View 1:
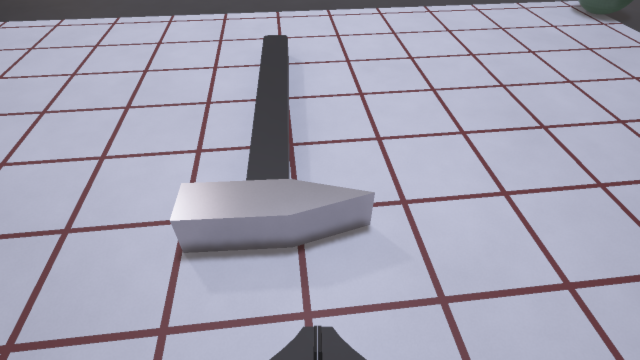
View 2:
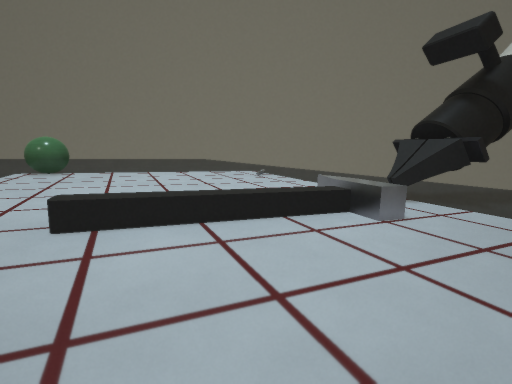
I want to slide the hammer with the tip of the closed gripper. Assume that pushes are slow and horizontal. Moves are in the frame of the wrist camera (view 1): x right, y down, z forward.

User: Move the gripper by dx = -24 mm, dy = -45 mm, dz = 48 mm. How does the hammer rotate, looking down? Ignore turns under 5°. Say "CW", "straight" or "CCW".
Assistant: straight

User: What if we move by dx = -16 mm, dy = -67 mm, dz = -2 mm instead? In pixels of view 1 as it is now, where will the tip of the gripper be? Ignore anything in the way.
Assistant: [270, 144]

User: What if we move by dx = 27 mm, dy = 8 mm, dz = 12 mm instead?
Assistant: [390, 351]

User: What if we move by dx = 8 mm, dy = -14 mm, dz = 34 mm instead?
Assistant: [336, 275]

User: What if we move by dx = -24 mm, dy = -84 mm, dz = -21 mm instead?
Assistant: [233, 77]

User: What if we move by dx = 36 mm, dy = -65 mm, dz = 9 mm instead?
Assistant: [417, 154]
